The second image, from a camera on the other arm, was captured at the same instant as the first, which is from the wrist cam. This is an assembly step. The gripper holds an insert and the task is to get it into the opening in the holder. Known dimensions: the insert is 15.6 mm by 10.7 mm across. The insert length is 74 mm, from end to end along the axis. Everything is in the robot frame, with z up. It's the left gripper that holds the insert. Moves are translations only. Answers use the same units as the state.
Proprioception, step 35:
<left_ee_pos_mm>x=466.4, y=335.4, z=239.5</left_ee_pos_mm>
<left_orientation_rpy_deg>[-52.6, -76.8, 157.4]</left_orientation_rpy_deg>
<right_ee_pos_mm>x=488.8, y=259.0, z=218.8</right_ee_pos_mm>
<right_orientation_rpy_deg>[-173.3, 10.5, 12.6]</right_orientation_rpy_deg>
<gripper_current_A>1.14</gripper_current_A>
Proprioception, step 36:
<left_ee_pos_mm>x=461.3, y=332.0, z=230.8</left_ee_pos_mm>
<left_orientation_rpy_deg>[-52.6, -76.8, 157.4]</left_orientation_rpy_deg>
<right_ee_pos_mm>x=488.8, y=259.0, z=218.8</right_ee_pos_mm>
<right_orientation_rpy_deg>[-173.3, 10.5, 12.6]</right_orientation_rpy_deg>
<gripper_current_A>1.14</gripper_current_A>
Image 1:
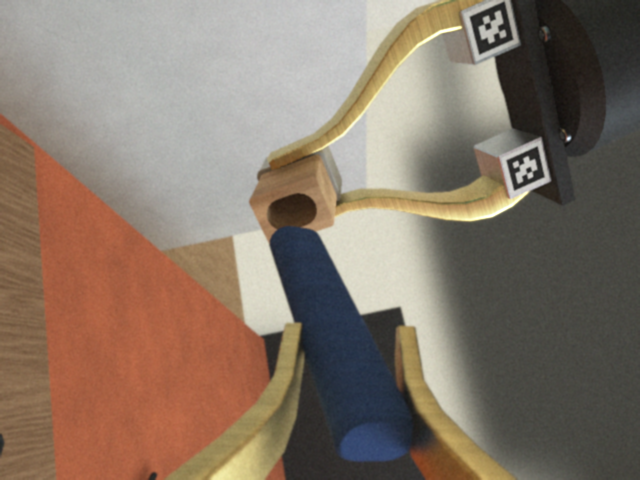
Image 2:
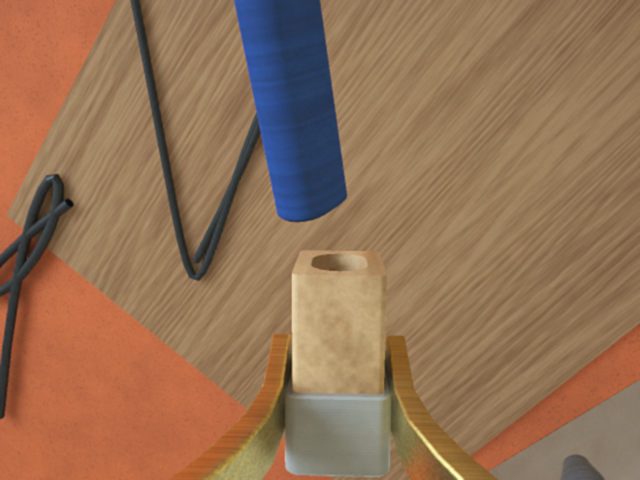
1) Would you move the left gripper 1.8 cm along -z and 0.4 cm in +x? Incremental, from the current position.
x=4.0, y=0.0, z=-18.0
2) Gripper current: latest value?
1.14 A
